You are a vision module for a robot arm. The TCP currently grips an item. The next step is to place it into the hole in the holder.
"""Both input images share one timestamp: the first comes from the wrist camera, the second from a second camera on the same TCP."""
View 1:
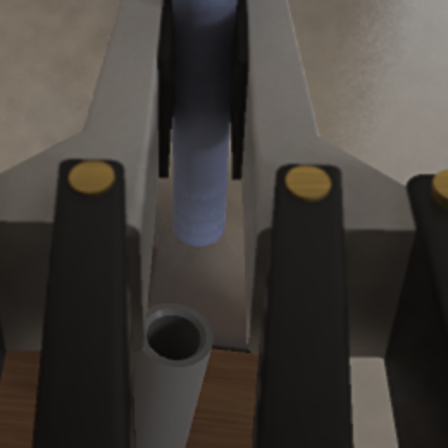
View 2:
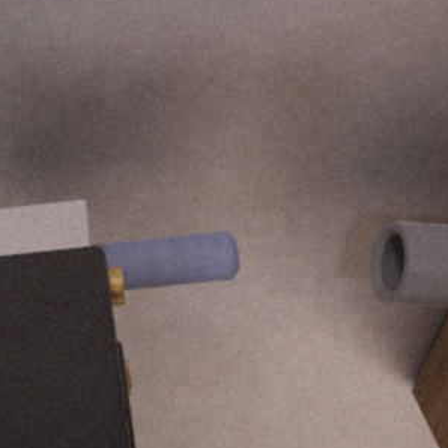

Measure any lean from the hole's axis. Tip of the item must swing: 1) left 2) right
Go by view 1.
1

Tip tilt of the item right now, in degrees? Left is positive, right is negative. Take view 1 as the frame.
-8°

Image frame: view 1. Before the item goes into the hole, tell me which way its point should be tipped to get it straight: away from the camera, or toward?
Toward

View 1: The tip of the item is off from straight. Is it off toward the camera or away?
away

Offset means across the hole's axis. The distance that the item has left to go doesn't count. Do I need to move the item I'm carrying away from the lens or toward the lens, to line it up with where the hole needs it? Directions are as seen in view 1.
I need to move it away from the lens.
